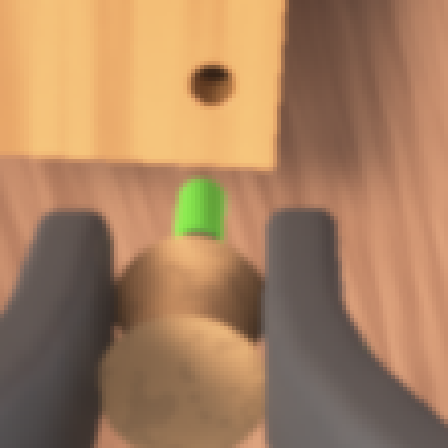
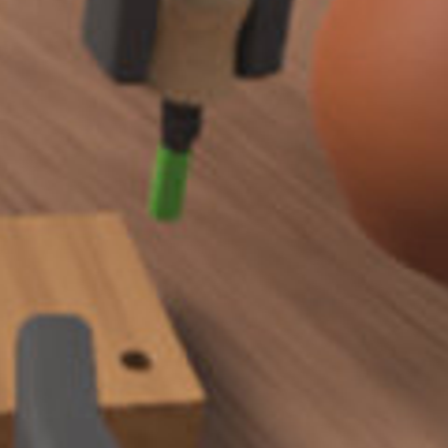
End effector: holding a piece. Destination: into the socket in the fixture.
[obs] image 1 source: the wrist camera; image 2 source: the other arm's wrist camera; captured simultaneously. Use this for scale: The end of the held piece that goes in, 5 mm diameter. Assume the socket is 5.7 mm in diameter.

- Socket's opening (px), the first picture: (212, 86)
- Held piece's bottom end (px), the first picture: (202, 198)
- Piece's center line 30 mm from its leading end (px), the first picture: (187, 346)
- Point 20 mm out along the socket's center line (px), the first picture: (205, 151)
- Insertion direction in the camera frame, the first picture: [-0.01, -0.39, 0.92]
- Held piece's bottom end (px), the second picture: (165, 213)
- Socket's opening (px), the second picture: (137, 360)
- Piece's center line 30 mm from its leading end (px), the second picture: (193, 35)
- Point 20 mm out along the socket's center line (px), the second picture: (153, 258)
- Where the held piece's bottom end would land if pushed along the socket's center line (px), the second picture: (140, 366)
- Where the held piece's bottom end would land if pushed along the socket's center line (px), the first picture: (213, 97)
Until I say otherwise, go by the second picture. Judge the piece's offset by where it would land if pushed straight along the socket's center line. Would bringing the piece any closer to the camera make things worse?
Yes
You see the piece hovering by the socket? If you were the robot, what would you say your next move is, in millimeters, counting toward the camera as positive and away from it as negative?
-1.4 mm
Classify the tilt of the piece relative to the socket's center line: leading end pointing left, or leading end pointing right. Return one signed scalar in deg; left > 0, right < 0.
0
